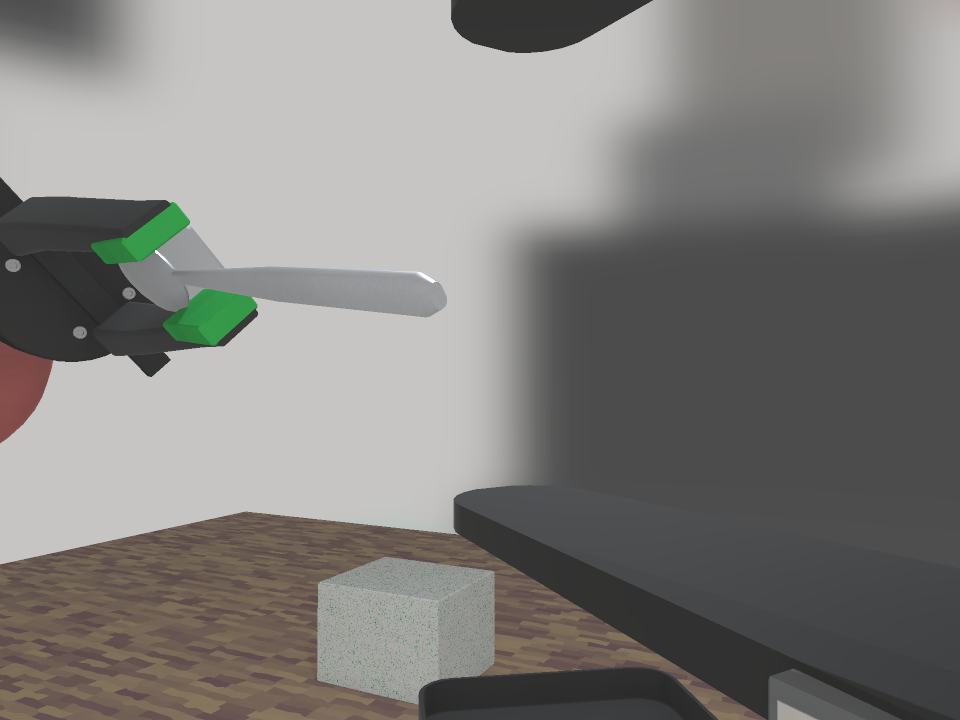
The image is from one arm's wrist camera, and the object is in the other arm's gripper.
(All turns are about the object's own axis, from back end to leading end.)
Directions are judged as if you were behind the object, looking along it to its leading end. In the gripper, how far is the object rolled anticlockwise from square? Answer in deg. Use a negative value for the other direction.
+6

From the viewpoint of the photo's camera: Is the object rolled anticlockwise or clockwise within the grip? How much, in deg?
Clockwise, 6°
